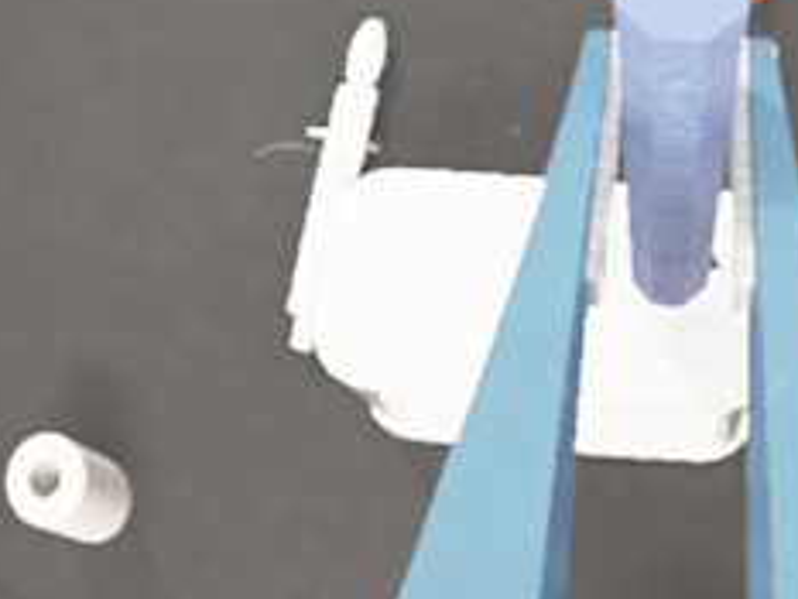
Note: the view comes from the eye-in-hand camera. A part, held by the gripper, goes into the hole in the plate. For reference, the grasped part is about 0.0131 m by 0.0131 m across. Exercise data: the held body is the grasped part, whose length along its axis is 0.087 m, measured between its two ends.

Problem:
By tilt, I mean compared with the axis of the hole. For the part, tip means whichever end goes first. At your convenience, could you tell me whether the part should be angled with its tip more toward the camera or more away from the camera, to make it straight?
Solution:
Toward
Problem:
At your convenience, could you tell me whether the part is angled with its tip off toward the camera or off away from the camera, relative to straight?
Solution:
Away
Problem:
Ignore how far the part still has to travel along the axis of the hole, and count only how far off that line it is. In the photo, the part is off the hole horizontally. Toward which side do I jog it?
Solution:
The right side
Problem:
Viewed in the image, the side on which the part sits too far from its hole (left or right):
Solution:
Left
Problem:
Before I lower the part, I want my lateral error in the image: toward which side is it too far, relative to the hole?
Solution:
The left.
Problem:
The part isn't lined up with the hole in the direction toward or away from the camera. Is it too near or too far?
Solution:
Too near
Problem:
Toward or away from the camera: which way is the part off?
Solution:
Toward the camera
